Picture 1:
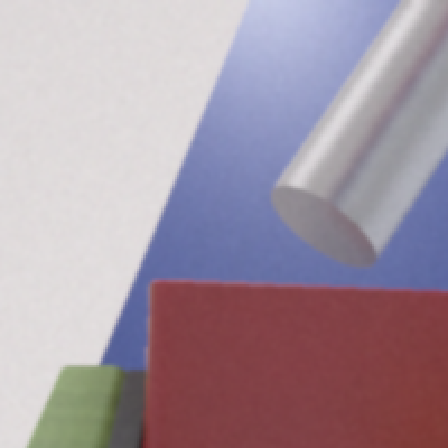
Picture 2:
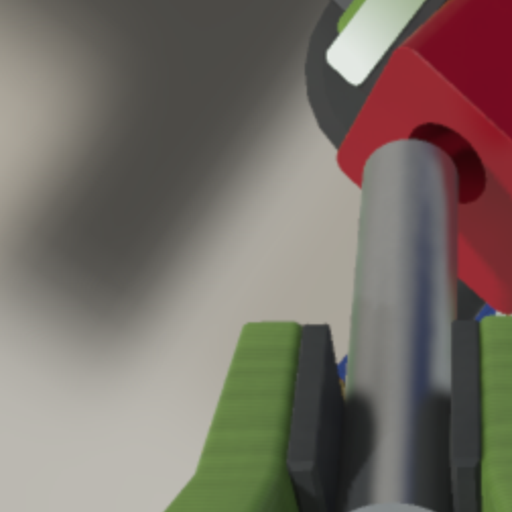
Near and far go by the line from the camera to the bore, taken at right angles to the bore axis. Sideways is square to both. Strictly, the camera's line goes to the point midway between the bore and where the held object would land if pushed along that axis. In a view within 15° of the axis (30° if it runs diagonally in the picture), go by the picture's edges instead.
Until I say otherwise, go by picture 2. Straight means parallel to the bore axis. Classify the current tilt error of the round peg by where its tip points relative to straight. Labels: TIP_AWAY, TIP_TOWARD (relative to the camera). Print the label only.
TIP_AWAY

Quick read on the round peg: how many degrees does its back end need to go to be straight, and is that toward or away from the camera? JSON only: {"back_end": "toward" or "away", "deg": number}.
{"back_end": "away", "deg": 21}

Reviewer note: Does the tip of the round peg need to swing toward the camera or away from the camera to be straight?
The tip needs to swing 21° toward the camera.

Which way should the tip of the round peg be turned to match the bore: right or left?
Right

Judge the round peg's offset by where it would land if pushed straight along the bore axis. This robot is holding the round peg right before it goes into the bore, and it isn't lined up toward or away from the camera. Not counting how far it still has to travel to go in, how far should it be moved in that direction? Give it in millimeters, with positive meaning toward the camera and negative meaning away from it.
-2.8 mm
